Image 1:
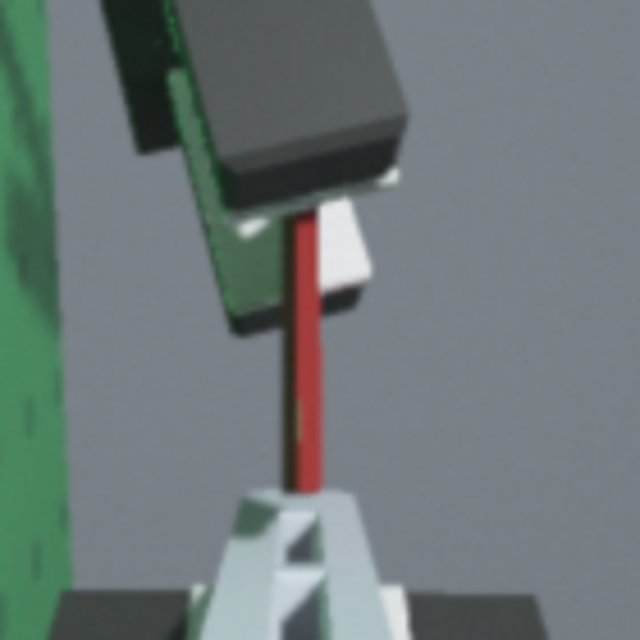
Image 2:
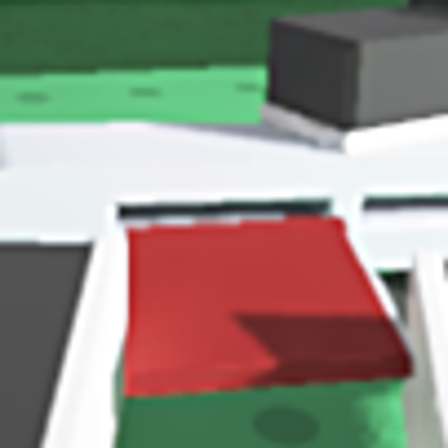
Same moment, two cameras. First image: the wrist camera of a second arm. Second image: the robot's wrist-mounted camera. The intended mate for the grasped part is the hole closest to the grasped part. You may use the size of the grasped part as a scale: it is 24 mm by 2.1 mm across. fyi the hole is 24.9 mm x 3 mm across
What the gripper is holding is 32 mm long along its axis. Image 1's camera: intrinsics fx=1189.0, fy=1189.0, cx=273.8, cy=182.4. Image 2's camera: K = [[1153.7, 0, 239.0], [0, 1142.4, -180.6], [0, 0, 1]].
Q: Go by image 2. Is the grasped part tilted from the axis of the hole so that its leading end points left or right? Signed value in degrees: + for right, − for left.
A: 10

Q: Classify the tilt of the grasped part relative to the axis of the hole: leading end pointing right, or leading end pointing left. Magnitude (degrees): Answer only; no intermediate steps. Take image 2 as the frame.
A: right, 10°

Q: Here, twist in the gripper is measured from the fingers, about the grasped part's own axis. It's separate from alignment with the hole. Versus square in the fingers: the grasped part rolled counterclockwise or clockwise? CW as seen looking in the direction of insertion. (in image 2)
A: counterclockwise

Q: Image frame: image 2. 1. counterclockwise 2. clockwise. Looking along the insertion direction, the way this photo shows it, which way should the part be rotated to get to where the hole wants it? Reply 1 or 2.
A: 2

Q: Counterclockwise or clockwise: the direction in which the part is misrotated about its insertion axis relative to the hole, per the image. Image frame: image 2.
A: counterclockwise

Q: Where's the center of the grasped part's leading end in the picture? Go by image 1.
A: (300, 495)

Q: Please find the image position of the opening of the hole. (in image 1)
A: (299, 535)

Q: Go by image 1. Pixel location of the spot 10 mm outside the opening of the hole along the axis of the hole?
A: (300, 430)

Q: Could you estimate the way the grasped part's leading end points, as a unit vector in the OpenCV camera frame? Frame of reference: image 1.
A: [0.00, 0.96, -0.27]

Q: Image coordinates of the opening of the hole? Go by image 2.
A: (224, 217)

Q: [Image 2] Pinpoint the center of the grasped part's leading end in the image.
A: (234, 229)

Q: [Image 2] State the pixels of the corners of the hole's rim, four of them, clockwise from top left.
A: (115, 208), (329, 201), (328, 226), (114, 235)

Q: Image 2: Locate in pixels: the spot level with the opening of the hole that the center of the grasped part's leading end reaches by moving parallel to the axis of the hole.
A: (225, 217)

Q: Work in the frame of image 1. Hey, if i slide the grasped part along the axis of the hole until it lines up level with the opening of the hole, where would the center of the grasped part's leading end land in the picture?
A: (299, 535)
